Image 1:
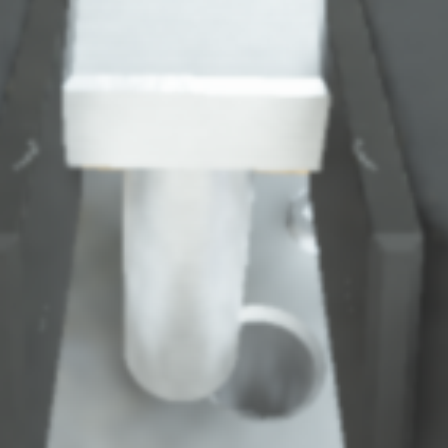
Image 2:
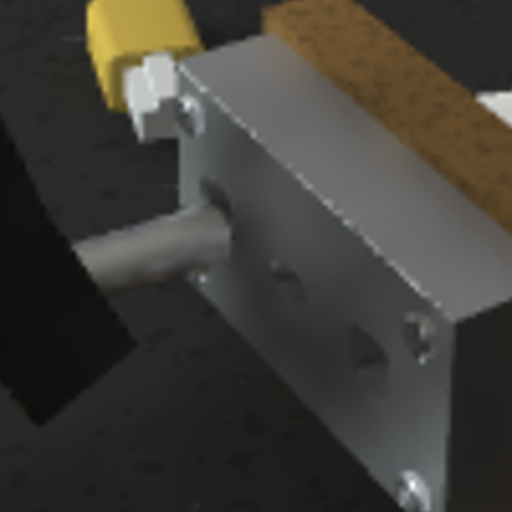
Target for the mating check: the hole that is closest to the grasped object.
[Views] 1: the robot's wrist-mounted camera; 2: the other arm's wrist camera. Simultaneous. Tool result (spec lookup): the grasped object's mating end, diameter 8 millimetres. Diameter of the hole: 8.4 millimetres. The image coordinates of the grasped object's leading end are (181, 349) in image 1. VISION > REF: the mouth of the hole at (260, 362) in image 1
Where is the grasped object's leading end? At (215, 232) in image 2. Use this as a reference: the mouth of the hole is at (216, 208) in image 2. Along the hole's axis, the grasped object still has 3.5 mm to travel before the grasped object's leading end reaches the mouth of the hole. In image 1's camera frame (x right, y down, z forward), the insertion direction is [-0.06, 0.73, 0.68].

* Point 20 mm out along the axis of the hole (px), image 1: (287, 196)
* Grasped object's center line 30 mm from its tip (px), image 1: (192, 98)
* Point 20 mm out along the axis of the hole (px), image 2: (83, 255)
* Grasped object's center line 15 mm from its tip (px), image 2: (116, 263)
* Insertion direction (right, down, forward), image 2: [0.81, -0.28, 0.51]
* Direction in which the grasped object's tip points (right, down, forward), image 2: [0.79, -0.24, 0.57]
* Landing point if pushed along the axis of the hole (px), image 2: (238, 224)
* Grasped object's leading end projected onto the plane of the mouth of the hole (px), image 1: (178, 375)
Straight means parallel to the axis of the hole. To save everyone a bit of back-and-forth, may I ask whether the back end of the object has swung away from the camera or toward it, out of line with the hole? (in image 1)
Toward
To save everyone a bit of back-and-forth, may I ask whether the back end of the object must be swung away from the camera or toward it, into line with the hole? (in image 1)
Away
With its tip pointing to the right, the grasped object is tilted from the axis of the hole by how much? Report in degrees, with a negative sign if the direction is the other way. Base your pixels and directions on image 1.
1
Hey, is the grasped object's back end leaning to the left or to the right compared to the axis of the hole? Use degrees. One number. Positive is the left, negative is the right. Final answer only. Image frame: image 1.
1
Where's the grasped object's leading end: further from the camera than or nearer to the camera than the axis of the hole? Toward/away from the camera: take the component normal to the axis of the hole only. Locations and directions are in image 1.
Nearer
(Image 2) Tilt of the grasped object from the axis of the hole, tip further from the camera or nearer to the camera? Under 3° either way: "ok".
Further
